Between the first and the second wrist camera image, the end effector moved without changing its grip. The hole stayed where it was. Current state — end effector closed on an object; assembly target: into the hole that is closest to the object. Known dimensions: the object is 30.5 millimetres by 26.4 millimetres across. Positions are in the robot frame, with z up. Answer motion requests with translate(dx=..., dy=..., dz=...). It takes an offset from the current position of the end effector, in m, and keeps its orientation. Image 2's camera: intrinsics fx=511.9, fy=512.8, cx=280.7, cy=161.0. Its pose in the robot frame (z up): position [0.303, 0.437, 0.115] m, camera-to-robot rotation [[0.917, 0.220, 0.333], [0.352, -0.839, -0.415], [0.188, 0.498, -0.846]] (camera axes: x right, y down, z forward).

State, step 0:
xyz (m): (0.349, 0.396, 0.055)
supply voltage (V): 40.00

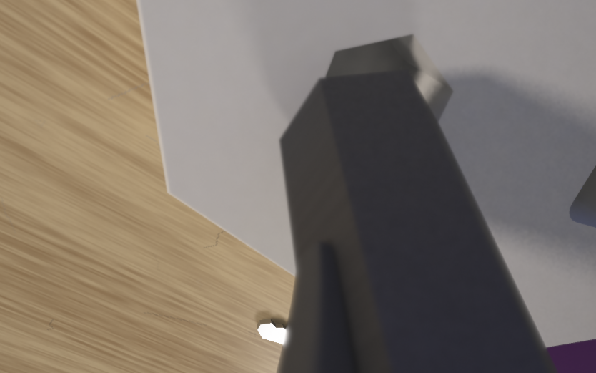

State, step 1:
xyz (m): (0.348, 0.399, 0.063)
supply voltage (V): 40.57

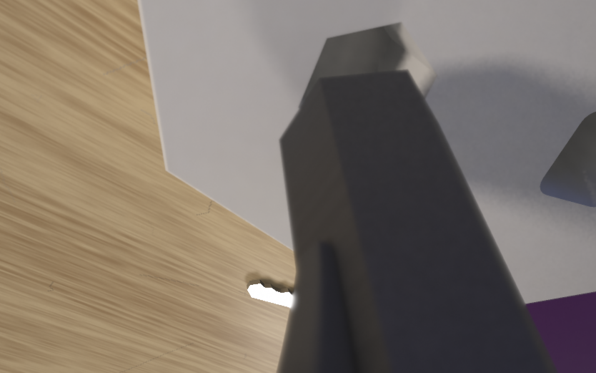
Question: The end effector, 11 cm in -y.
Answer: translate(dx=0.000, dy=-0.110, dz=0.000)
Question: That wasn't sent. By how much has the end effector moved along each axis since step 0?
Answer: (-0.001, 0.003, 0.008)
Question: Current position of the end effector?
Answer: (0.348, 0.399, 0.063)
